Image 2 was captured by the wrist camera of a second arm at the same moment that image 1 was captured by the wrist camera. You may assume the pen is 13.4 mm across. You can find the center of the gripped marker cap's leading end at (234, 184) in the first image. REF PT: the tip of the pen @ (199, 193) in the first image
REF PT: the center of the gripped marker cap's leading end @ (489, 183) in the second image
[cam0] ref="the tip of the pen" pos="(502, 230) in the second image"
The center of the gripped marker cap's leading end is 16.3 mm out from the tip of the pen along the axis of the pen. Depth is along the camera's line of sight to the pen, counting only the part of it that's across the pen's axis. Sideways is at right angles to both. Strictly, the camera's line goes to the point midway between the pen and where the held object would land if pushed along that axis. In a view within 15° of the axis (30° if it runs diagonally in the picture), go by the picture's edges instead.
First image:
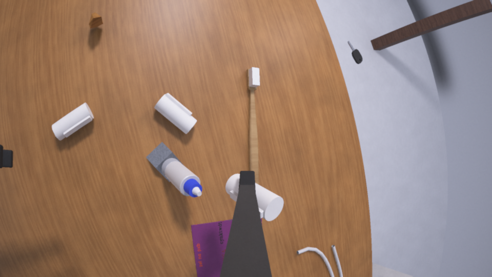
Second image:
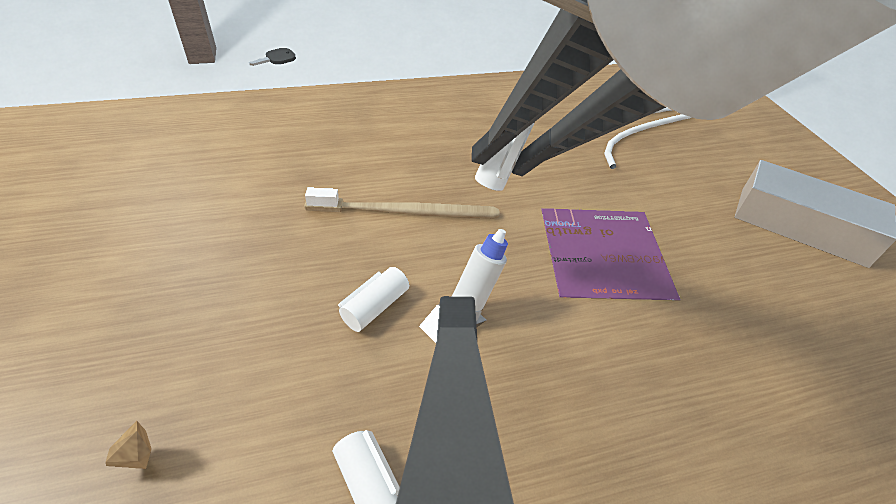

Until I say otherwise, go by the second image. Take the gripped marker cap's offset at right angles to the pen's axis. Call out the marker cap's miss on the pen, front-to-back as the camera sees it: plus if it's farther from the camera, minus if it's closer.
+16 mm
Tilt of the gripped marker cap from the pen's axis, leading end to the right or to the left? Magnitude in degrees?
0°
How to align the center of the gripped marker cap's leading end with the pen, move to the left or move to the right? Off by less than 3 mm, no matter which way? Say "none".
right
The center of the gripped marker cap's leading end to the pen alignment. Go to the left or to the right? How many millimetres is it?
right, 18 mm
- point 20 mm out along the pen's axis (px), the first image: (213, 206)
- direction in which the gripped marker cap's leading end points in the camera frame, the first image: [-0.65, -0.25, 0.72]
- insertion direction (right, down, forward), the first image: [-0.65, -0.25, 0.72]
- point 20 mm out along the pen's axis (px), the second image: (517, 199)
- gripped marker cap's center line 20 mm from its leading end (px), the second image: (503, 151)
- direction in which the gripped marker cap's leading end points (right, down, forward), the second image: [-0.37, 0.82, 0.44]
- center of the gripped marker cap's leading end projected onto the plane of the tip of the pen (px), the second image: (477, 207)
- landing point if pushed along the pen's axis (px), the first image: (222, 176)
